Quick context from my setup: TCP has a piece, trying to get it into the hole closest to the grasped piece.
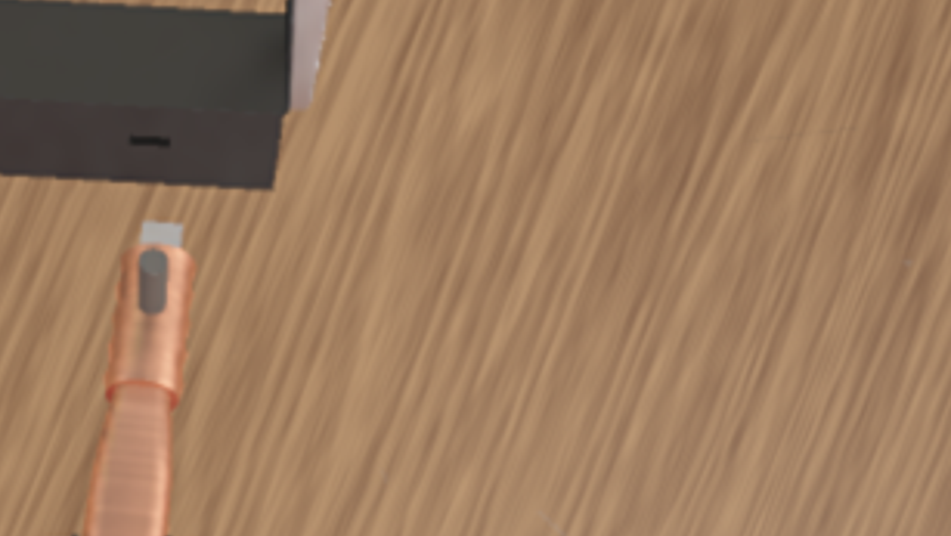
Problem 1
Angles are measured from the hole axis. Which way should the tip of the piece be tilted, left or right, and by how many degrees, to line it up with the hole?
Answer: Left, 3 degrees
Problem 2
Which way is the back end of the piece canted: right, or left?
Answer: It's canted left.
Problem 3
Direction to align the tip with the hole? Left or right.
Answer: Left
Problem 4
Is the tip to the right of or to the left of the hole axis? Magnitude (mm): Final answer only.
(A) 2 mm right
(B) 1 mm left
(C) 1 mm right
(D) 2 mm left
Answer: A
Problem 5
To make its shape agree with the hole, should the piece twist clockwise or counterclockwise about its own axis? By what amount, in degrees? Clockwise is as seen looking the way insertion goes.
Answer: Can't tell exactly from this view: probably between 19° clockwise and 11° counterclockwise. I'd look again from closer, or from another side.
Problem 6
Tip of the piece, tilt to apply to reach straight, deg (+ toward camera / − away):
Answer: -2°
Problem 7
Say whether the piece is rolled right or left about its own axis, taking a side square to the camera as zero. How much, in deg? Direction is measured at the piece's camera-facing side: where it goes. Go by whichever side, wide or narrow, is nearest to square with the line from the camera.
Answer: Can't tell exactly from this view: somewhere between 26° left and 3° right. I'd look again from closer, or from another side.
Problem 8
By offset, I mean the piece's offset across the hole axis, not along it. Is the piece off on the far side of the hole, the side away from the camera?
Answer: No
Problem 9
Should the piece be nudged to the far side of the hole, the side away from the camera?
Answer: Yes
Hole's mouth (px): (149, 141)
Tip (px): (162, 225)
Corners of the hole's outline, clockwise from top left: (129, 135), (170, 137), (169, 147), (129, 144)
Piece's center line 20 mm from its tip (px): (143, 387)
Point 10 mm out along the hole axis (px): (145, 208)
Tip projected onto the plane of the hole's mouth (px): (170, 99)
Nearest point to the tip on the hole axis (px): (141, 265)
